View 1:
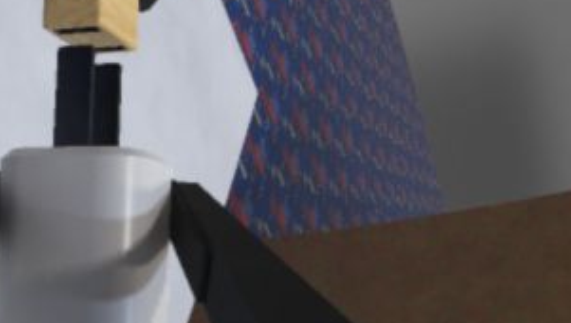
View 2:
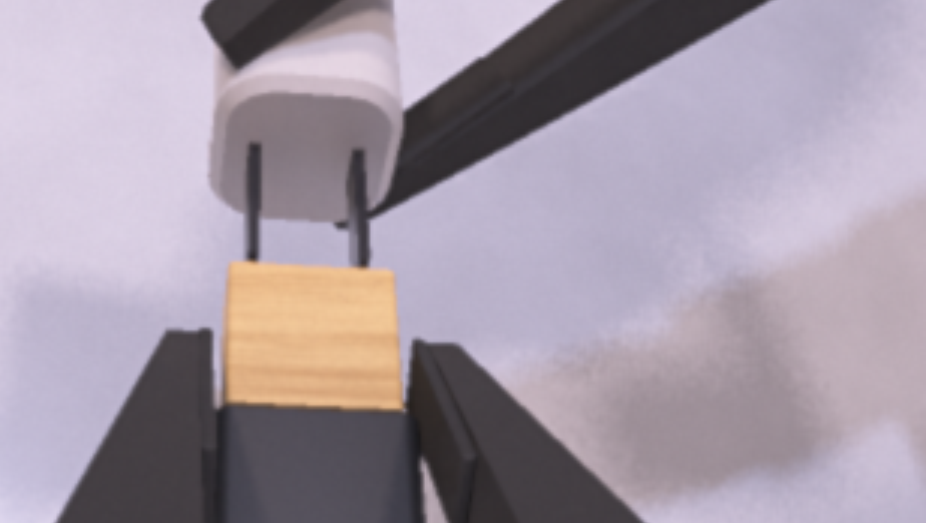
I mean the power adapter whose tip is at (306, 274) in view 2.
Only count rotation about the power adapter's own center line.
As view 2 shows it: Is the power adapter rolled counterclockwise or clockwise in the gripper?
Clockwise
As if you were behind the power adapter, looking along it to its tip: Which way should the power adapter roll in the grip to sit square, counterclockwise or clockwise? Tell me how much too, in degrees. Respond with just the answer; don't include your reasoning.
29° clockwise
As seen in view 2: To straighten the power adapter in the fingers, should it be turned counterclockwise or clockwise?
Counterclockwise
